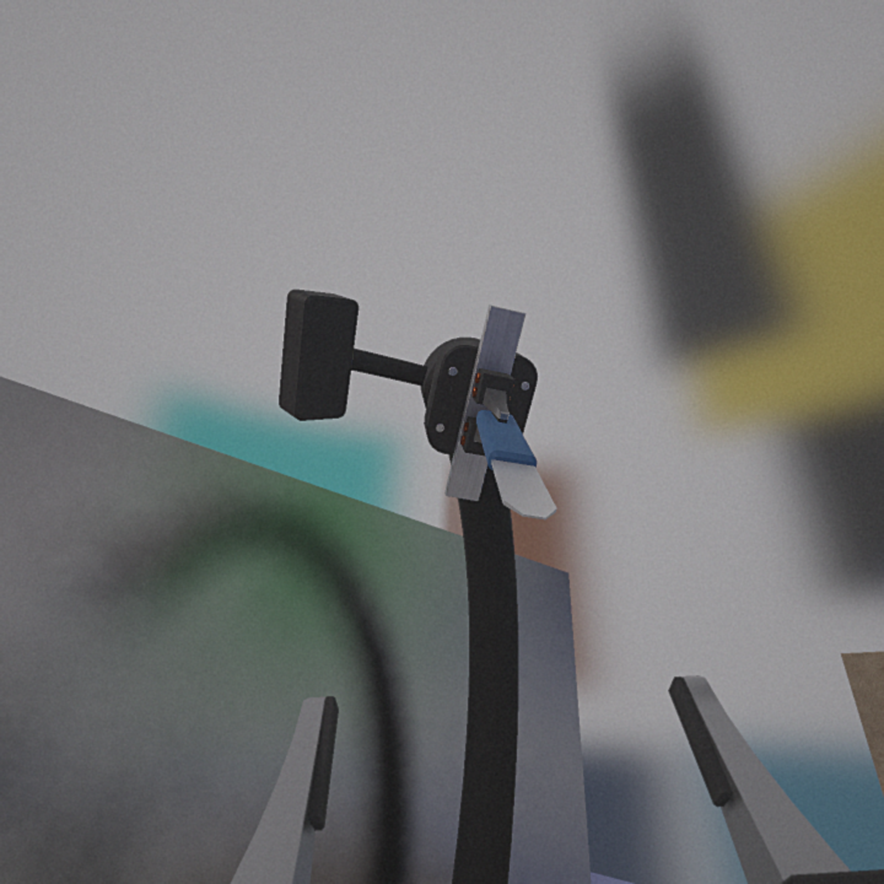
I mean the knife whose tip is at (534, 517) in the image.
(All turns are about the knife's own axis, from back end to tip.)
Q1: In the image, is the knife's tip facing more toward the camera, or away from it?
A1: toward
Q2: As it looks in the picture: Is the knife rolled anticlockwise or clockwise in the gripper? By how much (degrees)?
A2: anticlockwise, 2.6°
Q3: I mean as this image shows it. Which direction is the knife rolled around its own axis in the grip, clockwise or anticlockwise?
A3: anticlockwise
